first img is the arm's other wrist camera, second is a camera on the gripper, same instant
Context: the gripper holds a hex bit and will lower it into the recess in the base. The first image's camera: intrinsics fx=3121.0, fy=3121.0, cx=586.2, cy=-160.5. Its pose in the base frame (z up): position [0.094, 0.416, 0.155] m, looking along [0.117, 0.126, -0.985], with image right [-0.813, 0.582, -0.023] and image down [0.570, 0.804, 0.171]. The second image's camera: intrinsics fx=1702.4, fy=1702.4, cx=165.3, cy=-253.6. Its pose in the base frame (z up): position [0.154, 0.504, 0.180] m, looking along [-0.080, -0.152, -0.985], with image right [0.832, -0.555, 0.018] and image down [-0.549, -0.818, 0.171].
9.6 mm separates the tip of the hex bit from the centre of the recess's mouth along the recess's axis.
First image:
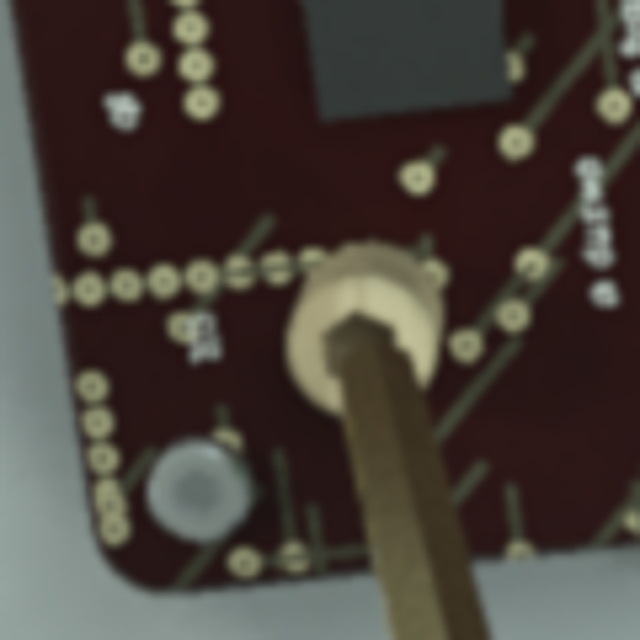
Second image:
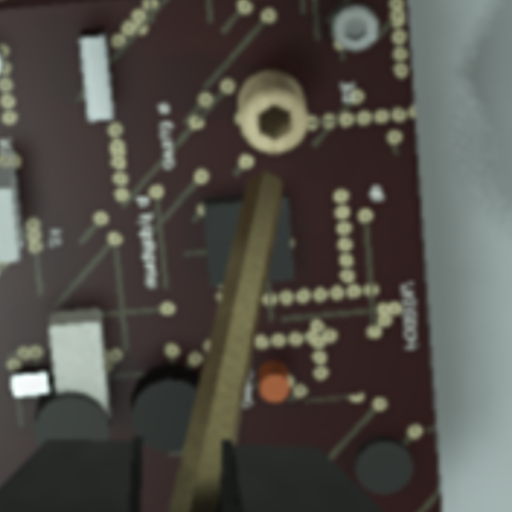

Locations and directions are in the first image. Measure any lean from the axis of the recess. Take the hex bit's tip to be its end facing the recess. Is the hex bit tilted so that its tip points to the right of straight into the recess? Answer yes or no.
no
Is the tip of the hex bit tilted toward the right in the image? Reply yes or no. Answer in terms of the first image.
no
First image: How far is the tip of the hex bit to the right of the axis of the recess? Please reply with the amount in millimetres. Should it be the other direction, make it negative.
0.9
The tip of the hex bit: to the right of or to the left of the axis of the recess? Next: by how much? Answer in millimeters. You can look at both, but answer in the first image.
0.9 mm right
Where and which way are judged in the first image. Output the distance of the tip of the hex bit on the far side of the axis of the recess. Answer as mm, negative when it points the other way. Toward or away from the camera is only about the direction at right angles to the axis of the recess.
-2.6
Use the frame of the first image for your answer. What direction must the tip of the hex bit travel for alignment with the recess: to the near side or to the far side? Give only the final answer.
far side
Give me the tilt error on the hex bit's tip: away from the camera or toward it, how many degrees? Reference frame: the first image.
Away from the camera, 3°
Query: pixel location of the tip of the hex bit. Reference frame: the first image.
(375, 375)
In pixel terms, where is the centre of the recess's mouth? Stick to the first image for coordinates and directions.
(360, 350)
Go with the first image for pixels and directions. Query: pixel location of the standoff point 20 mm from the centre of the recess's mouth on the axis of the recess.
(309, 530)
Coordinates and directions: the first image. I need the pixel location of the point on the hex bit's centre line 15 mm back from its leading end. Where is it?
(408, 512)
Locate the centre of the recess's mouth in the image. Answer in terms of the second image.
(274, 122)
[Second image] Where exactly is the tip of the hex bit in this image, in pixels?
(265, 187)
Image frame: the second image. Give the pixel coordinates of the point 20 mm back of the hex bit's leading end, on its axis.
(241, 297)
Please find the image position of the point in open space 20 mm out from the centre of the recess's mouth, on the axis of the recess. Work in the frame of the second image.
(294, 215)
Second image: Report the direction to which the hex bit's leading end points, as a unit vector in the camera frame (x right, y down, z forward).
[0.15, -0.18, 0.97]
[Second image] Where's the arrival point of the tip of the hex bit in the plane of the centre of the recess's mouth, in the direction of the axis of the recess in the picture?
(257, 144)
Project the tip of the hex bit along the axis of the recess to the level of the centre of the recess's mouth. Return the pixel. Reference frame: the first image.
(395, 300)
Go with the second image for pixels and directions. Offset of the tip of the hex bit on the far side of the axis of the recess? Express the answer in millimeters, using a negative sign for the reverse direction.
1.9
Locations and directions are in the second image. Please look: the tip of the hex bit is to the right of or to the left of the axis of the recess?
left
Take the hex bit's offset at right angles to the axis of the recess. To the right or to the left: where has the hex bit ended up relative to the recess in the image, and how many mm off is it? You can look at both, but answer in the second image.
To the left, 2.0 mm
